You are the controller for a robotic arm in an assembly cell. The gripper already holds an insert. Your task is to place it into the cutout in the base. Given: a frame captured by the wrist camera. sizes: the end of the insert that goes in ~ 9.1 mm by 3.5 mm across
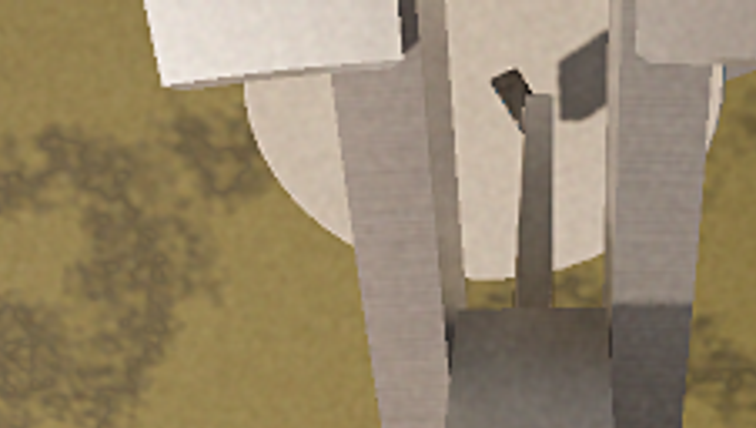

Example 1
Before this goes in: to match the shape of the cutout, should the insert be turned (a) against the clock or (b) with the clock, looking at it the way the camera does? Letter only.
a
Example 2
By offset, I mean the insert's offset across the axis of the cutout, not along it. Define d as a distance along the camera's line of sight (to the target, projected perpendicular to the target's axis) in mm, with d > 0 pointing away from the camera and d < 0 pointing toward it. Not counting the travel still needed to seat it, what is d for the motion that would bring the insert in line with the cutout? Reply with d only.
-1.2
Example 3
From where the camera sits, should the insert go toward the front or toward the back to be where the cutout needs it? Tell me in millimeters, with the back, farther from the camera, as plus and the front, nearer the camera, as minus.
-1.2 mm
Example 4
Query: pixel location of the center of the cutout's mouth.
[521, 102]
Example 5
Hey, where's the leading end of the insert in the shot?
[539, 124]
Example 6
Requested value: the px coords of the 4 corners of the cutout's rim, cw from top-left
[489, 80], [516, 67], [551, 124], [525, 136]
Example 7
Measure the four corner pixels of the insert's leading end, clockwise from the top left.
[529, 96], [549, 96], [550, 152], [530, 152]
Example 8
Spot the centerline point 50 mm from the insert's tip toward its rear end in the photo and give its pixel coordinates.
[533, 350]
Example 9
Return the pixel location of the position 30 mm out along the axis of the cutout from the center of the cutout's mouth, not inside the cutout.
[512, 212]
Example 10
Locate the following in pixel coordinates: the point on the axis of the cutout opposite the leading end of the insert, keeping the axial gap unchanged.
[520, 115]
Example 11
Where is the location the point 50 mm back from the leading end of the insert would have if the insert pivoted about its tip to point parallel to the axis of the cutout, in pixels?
[529, 353]
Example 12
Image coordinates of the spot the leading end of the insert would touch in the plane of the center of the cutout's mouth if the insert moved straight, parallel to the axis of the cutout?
[540, 111]
